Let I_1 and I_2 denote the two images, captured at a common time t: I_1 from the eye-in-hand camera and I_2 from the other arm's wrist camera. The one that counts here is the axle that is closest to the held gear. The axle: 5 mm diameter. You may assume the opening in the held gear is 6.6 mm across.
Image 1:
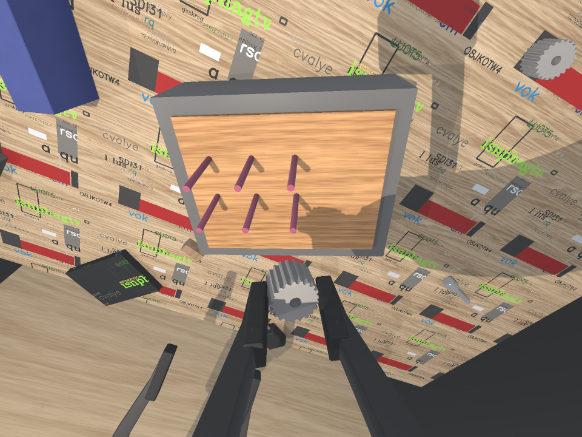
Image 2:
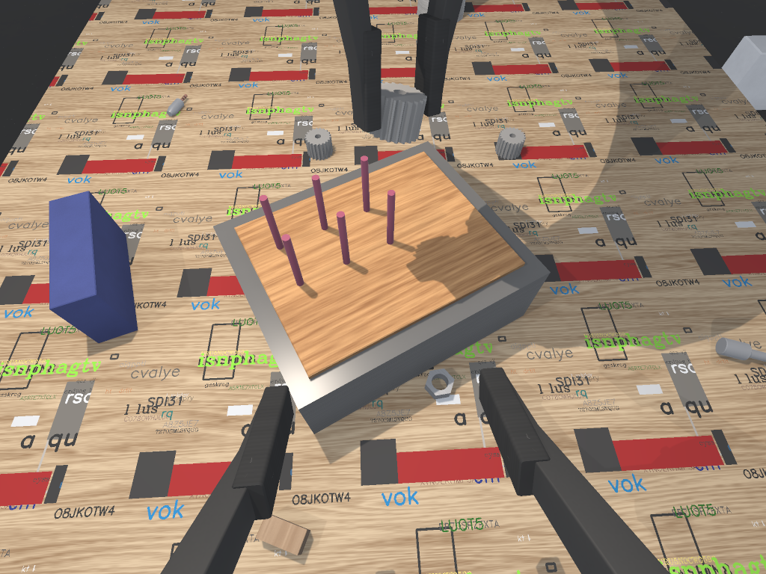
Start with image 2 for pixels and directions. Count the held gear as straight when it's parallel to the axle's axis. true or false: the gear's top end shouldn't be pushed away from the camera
true

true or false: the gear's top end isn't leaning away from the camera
false

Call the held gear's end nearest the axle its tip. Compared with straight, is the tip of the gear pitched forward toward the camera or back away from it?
The tip is pitched forward toward the camera.

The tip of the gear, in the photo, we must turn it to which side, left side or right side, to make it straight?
right
